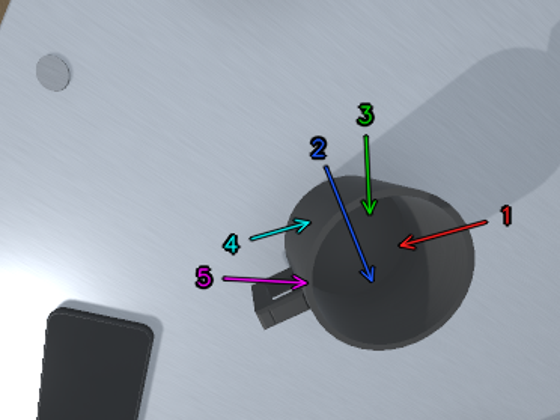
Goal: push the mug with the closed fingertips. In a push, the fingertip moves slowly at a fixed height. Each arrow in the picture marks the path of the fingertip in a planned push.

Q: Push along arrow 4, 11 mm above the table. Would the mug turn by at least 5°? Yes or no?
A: Yes
